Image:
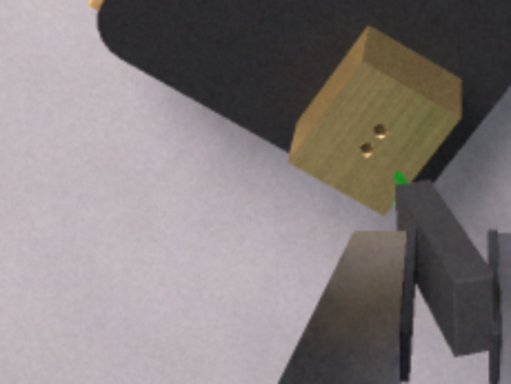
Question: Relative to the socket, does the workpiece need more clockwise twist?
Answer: Yes.
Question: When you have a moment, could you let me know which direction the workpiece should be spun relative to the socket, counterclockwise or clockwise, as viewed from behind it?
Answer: Clockwise
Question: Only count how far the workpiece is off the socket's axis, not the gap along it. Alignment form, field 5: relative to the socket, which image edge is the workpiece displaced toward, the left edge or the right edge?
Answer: Right edge
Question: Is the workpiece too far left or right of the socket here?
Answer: right
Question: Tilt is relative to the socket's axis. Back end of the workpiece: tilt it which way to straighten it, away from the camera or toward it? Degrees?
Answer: Away from the camera, 19°
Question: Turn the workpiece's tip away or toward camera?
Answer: toward
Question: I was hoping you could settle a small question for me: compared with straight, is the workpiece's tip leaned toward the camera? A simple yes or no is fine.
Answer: No
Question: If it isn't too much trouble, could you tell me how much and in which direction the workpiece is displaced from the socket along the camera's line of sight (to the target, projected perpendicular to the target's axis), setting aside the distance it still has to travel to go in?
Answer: 3.4 mm away from the camera
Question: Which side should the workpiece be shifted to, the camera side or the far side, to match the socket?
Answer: The camera side, 3.4 mm.
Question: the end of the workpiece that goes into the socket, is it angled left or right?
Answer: left
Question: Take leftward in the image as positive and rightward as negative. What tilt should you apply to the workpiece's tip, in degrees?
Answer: -15°
